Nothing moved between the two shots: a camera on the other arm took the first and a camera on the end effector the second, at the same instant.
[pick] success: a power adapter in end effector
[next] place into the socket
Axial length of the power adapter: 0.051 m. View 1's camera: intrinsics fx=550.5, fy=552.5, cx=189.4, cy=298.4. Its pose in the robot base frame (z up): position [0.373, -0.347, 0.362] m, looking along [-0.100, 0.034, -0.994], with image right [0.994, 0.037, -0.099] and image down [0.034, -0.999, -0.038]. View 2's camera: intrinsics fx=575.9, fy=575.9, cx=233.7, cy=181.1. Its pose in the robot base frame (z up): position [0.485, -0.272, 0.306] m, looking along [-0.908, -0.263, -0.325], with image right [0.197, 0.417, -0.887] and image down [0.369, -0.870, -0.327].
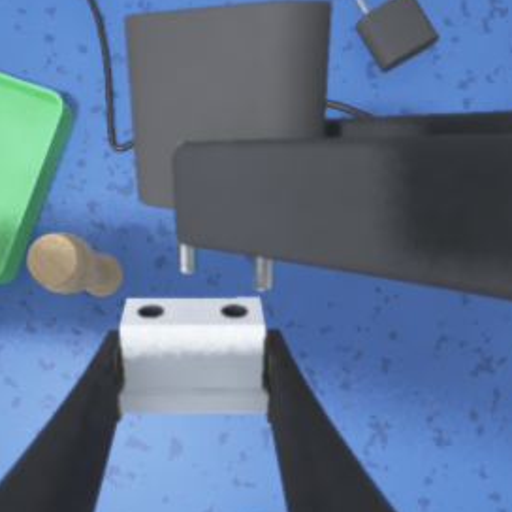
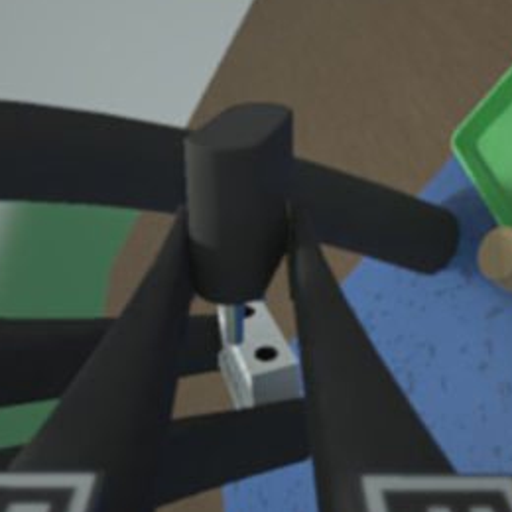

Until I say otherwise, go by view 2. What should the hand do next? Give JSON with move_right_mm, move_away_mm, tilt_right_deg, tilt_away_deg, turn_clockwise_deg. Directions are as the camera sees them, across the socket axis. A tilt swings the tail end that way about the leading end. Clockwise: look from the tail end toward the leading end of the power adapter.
{"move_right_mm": 1.6, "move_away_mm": 7.6, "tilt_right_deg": -4, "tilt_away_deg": -2, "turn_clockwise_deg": -34}

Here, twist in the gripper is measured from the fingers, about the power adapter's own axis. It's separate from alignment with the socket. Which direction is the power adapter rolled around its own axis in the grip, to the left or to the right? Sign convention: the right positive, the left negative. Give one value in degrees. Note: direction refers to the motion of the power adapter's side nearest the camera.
-16.6

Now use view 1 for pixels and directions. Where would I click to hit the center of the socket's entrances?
(192, 311)

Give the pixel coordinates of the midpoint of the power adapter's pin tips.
(224, 278)

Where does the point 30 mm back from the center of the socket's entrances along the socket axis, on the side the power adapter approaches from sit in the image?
(190, 181)

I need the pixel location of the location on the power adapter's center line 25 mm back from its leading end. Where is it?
(222, 159)

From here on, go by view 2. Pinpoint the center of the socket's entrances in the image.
(254, 331)

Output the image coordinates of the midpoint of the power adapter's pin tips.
(247, 319)

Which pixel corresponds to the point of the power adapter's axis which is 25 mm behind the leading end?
(245, 228)

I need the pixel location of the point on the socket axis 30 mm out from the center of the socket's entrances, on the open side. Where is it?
(245, 233)

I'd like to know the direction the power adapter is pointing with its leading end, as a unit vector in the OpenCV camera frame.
[0.03, 0.94, 0.35]

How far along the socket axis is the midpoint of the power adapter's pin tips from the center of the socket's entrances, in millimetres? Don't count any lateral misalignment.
9.9 mm

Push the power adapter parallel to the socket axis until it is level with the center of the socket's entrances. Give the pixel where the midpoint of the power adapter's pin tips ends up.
(250, 350)

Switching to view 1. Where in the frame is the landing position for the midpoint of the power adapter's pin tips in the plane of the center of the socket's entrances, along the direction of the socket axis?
(223, 318)
